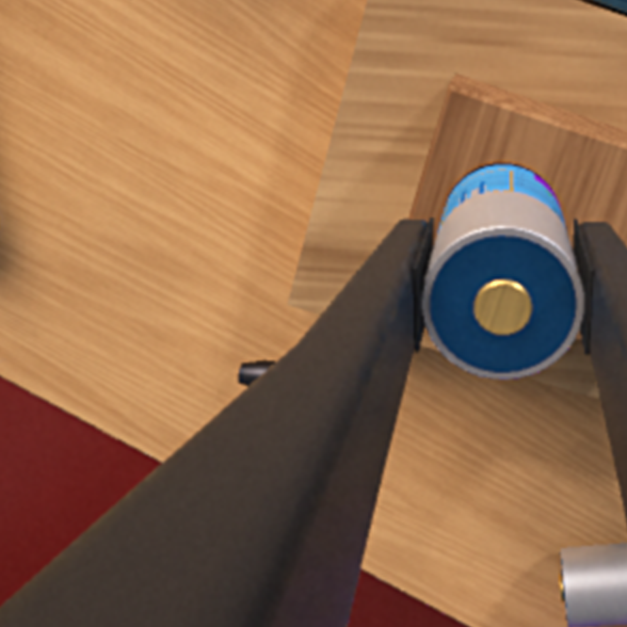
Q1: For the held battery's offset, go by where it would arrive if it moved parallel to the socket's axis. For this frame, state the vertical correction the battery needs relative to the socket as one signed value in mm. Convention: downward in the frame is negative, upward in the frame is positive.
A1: -5 mm

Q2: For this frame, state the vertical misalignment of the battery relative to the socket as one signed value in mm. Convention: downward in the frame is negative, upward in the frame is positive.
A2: +5 mm
